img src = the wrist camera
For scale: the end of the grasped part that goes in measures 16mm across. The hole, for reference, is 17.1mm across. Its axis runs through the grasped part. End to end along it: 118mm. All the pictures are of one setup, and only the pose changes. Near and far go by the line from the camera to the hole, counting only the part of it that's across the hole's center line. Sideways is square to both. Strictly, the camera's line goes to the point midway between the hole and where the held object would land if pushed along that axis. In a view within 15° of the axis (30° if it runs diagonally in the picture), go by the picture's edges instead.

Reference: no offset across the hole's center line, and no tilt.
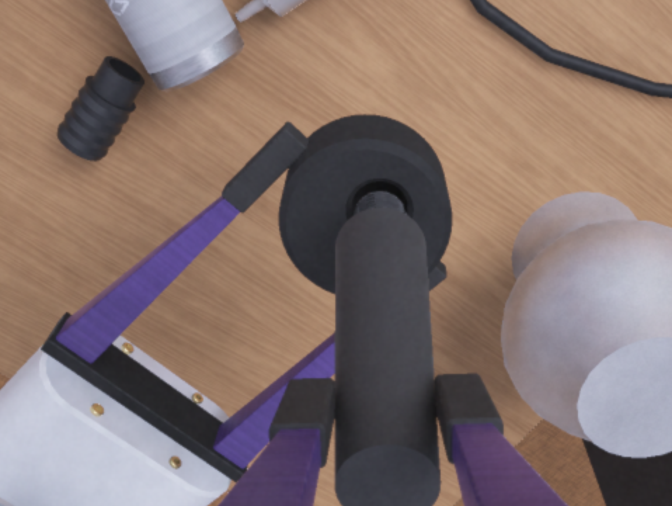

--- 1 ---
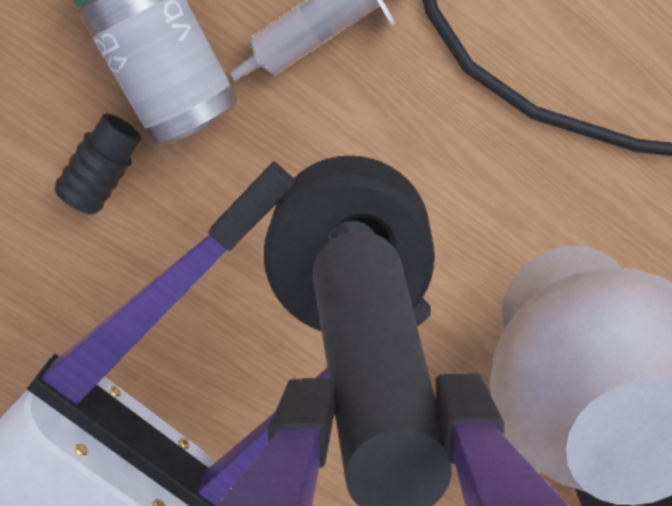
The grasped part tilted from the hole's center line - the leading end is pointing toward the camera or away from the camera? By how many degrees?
away, 1°
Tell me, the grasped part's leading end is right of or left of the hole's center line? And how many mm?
left, 3 mm
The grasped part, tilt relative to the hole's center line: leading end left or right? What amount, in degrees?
left, 5°
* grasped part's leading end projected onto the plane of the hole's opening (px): (352, 242)
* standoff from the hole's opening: 3 mm

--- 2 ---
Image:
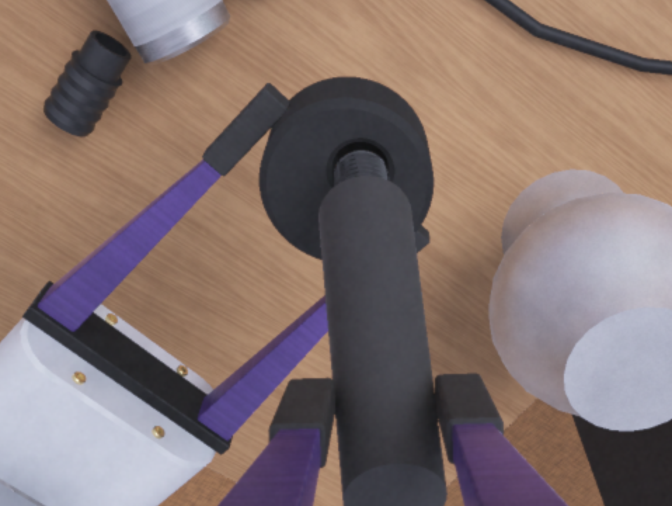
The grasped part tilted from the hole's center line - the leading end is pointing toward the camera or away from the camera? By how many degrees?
toward, 8°
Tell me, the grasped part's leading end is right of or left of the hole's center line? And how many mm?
0 mm
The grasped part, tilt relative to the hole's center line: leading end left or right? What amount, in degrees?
left, 4°
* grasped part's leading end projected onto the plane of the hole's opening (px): (360, 163)
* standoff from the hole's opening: 9 mm

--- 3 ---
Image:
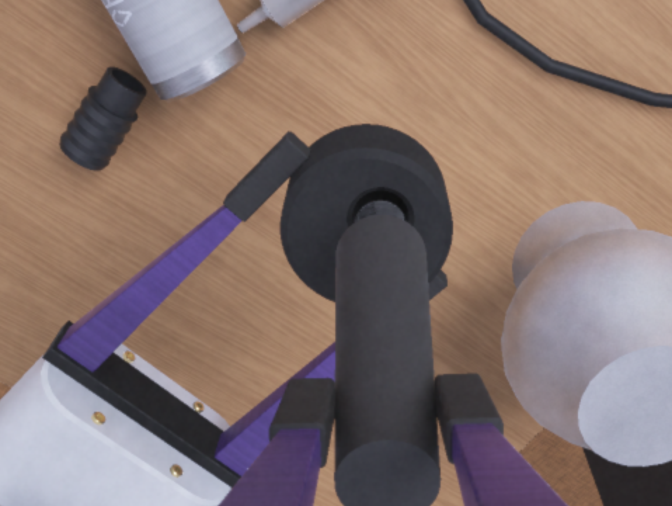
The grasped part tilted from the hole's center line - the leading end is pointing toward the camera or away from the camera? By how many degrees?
away, 1°
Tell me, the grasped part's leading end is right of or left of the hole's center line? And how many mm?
0 mm
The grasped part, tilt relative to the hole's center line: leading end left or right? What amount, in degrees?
0°
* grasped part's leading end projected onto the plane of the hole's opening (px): (380, 220)
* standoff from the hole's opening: 3 mm

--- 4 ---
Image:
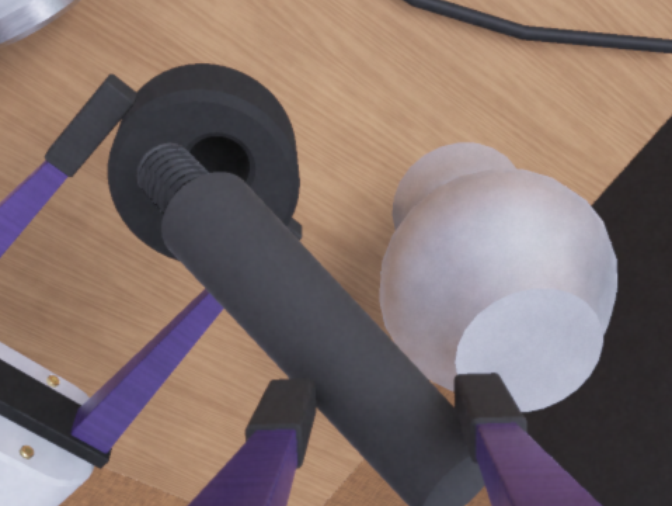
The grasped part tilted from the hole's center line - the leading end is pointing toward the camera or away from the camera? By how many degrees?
toward, 4°
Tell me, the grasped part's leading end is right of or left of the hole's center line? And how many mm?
left, 14 mm
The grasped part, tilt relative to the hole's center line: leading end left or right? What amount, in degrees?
left, 33°
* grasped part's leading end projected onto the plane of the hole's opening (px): (167, 152)
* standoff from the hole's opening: 12 mm

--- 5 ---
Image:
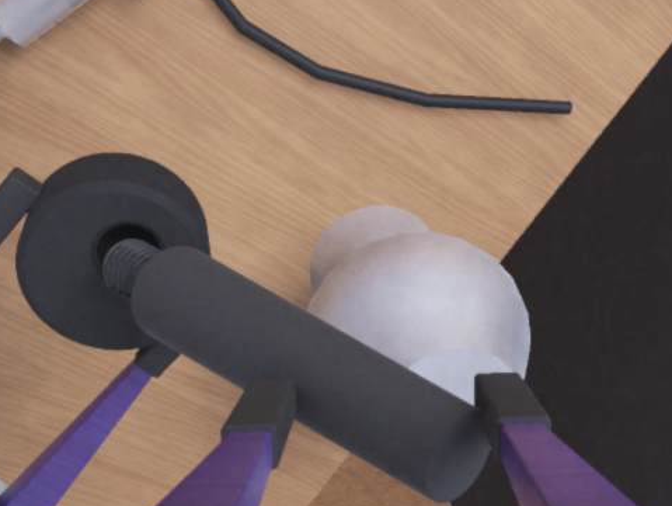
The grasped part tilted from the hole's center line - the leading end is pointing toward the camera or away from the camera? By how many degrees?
away, 9°
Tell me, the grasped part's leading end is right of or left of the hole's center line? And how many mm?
0 mm
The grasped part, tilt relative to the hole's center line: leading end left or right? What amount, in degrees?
left, 30°
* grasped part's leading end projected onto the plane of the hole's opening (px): (128, 253)
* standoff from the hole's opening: 8 mm

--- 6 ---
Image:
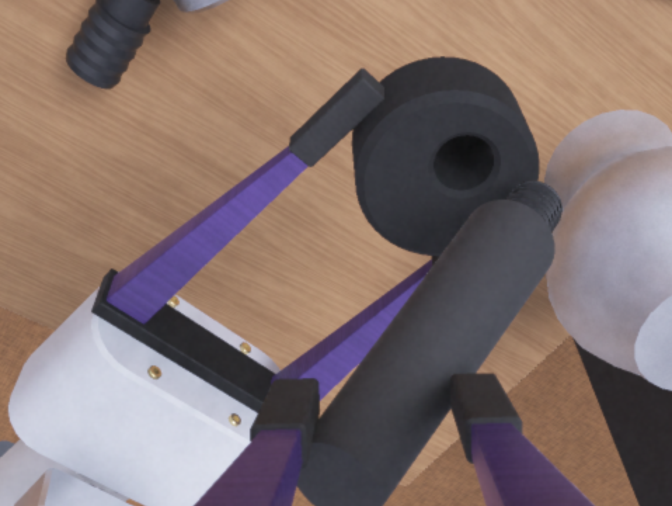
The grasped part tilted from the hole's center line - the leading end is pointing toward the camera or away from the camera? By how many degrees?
away, 15°
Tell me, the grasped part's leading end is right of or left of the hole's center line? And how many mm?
right, 15 mm
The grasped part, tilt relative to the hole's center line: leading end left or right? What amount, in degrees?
right, 26°
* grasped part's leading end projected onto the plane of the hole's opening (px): (530, 192)
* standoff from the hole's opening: 8 mm

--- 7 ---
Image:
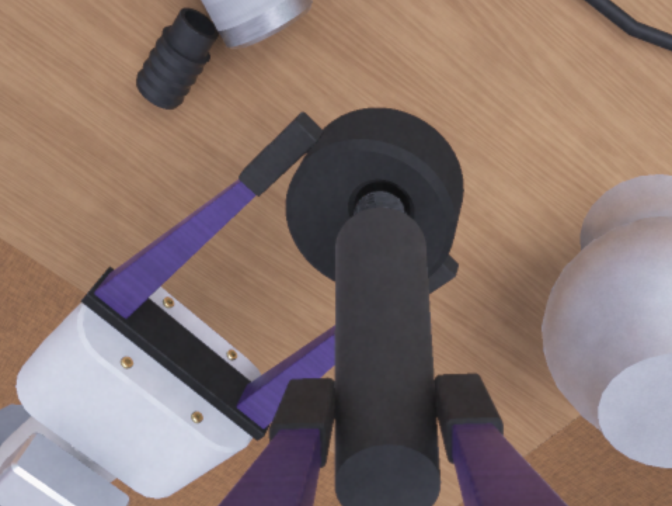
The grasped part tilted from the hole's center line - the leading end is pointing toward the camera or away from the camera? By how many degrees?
away, 9°
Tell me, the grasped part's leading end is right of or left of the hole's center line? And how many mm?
0 mm
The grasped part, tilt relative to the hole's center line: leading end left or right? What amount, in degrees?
left, 9°
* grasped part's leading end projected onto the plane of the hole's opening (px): (381, 210)
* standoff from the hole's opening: 3 mm
